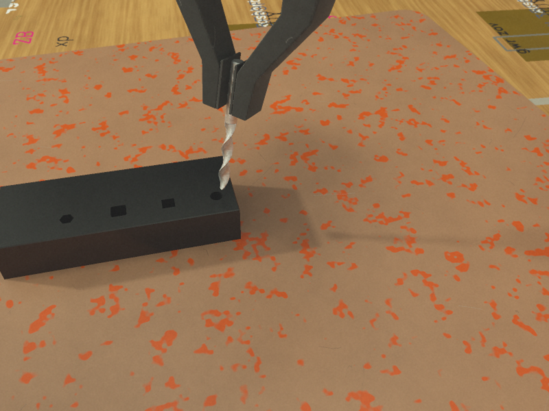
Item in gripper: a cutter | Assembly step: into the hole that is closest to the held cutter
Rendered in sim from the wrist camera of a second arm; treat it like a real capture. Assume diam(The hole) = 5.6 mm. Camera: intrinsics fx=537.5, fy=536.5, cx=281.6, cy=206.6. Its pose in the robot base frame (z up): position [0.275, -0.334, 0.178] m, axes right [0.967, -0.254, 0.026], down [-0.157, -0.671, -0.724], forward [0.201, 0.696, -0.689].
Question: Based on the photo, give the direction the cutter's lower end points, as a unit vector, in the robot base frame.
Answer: [-0.17, -0.08, -0.98]

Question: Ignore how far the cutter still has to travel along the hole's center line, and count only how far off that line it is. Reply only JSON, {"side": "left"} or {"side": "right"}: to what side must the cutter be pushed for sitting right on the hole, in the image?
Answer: {"side": "left"}

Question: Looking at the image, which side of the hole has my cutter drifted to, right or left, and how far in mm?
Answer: Right, 3.0 mm

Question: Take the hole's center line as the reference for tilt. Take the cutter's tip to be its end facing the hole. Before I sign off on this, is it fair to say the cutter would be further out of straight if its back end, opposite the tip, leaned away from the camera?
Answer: Yes

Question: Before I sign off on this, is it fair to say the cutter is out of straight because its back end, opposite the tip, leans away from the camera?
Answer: Yes

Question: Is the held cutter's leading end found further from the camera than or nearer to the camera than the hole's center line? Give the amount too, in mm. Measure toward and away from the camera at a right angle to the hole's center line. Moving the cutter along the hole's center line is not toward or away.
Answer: nearer, 0.6 mm

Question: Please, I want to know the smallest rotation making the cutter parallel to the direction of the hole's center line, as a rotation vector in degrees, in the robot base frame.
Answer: [5, -10, 0]

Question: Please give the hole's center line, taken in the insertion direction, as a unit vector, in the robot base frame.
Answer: [0.00, 0.00, -1.00]

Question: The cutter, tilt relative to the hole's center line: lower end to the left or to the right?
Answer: left

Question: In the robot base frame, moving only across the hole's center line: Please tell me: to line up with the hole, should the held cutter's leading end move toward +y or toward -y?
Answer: +y

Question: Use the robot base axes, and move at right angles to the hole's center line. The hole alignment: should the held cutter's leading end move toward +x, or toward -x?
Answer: -x

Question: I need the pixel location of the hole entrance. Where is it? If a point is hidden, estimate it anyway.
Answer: [216, 195]

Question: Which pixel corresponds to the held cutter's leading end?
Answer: [222, 186]

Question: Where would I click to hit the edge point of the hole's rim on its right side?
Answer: [222, 195]

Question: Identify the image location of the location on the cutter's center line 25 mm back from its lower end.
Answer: [228, 136]

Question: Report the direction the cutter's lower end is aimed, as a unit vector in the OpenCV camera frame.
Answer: [-0.17, 0.79, 0.59]

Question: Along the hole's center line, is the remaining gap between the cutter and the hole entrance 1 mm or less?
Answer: no

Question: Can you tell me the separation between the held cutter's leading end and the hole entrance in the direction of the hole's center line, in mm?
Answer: 5.8 mm

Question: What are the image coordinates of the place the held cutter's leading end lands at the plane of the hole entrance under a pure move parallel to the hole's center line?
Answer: [223, 196]

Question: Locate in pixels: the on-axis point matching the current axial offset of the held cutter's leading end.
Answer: [215, 185]
